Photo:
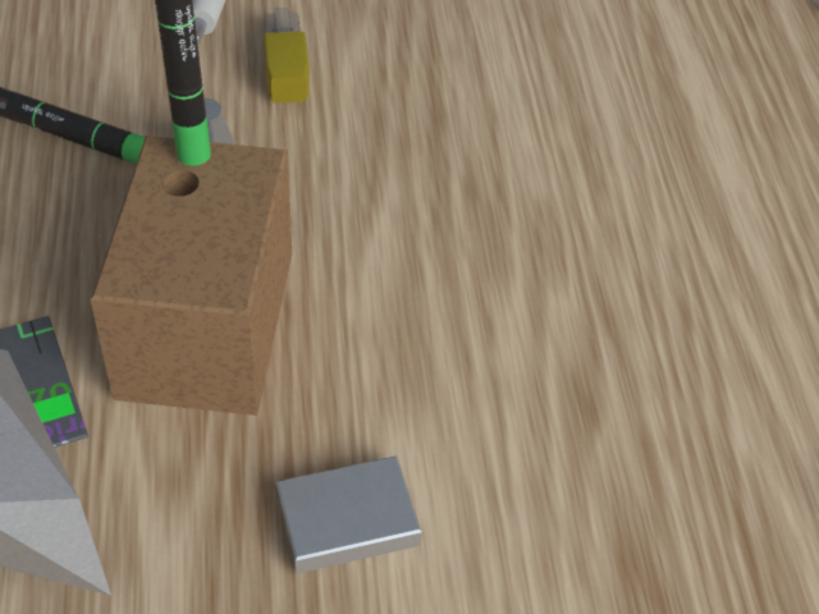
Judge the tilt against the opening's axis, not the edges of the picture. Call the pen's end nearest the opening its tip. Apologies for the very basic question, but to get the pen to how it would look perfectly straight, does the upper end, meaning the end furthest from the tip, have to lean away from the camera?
No

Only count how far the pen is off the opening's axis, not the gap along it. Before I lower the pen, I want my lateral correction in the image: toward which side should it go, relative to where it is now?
The left.

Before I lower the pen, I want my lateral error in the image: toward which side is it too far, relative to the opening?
The right.

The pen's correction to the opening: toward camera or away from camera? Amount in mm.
Toward camera, 9 mm.
